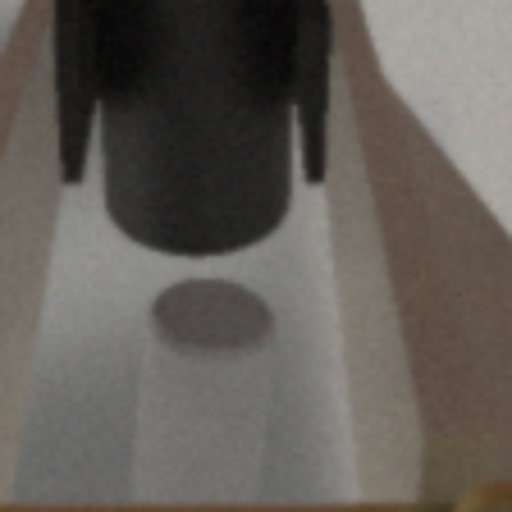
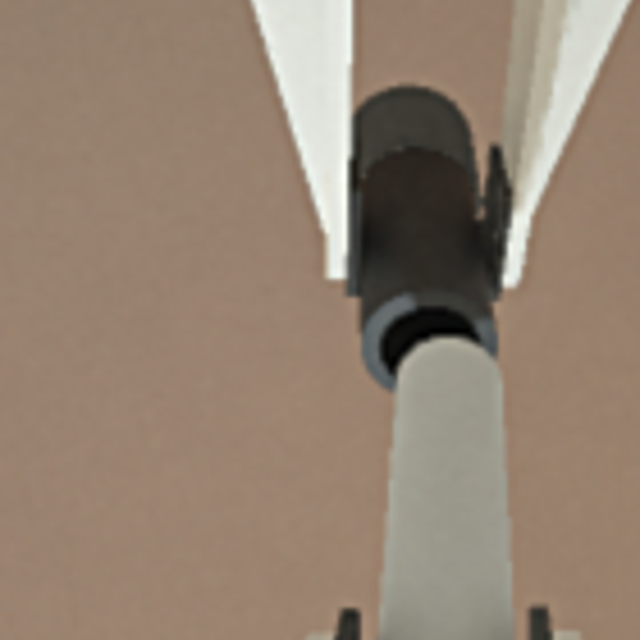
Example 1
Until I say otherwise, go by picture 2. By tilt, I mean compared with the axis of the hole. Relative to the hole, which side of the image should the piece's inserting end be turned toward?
Left
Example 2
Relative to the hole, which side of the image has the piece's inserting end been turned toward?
Right
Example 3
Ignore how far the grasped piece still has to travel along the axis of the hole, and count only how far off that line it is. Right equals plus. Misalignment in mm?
3 mm
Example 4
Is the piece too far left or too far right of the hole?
right
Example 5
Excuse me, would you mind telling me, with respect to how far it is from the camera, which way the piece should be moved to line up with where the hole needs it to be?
Farther from the camera
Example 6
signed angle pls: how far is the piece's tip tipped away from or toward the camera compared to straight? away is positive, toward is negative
+9.2°
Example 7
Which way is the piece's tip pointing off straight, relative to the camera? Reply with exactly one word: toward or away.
away
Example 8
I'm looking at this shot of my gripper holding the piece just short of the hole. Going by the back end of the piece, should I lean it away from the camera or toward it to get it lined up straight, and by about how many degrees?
Away from the camera, 9.2°
